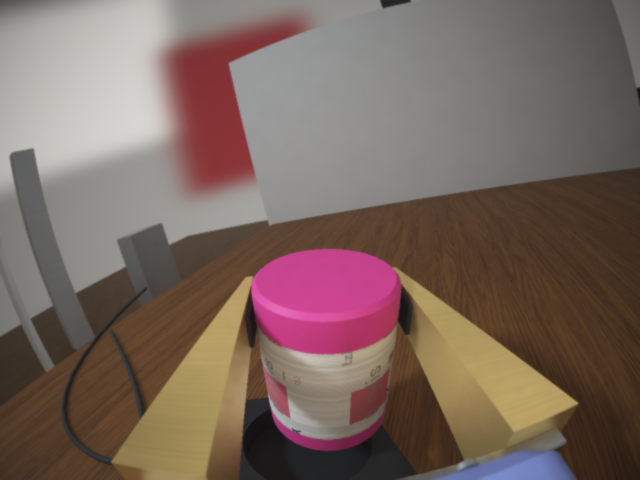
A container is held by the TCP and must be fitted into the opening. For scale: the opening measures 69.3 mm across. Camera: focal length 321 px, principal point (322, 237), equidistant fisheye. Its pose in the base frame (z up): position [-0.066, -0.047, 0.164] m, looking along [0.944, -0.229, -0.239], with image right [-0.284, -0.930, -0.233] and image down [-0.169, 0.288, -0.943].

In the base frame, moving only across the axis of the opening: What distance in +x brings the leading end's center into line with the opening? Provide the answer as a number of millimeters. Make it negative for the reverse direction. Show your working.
Move right ≈ -11.2 mm, along [-0.28, -0.93, -0.24]
Move away from the camera ≈ -10.7 mm, along [0.96, -0.27, -0.07]
x: -11.2 × -0.28 + -10.7 × 0.96 = -7.1 mm
So: -7.1

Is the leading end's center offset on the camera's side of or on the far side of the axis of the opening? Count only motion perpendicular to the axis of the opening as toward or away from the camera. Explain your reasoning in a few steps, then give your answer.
Leading end at (328, 406), opening at (307, 440)
Gap along the axis ≈ 15.8 mm
Pushed straight in, it lands at (328, 427)
Its miss has a component of 13.0 px away from the camera
Scale that way ≈ 1.22 px/mm
Offset = 13.0 / 1.22 = 10.7 mm
So: far side

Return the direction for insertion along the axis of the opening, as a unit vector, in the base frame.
[0.00, 0.25, -0.97]

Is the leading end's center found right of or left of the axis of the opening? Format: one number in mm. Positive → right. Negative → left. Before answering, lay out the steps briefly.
Leading end at (328, 406), opening at (307, 440)
Gap along the axis ≈ 15.8 mm
Pushed straight in, it lands at (328, 427)
Its miss has a component of 20.6 px right
Scale that way ≈ 1.83 px/mm
Offset = 20.6 / 1.83 = 11.3 mm
So: +11.3

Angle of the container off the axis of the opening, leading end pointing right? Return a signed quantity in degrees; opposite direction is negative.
+2

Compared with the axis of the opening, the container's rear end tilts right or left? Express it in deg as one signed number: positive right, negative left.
-2

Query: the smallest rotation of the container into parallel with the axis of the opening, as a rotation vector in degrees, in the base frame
[5, 8, 2]

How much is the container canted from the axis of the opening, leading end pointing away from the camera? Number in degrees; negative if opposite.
+10

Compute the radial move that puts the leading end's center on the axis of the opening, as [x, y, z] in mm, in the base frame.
[-7.2, 13.3, 3.5]
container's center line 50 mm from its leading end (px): (327, 334)
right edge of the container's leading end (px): (381, 404)
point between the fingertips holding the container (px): (322, 284)
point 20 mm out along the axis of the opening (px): (307, 413)
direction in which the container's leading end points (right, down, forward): [0.02, 0.94, 0.33]
